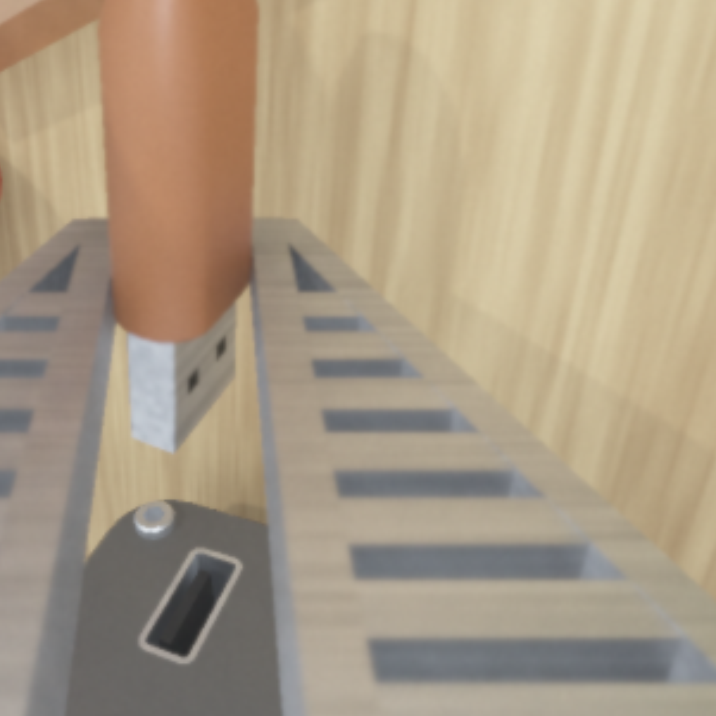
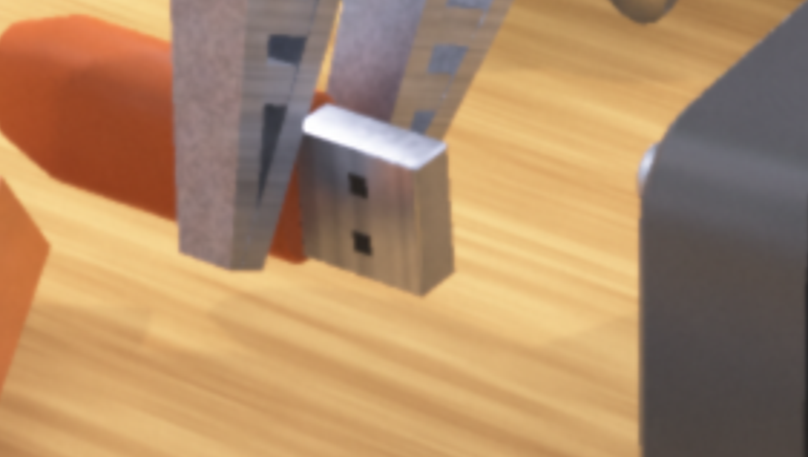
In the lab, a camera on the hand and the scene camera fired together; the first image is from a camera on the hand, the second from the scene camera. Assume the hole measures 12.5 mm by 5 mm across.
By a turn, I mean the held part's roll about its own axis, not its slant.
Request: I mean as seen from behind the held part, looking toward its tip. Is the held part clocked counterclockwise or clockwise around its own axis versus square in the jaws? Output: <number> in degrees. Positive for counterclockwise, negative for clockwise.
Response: -28
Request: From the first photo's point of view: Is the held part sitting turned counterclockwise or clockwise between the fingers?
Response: Clockwise
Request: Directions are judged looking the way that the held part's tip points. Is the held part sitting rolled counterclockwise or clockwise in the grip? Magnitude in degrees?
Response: 28 degrees clockwise
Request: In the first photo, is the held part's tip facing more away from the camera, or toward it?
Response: Away
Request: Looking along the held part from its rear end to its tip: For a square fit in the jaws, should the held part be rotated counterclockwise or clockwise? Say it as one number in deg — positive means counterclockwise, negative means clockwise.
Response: 28
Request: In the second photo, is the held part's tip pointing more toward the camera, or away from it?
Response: Toward
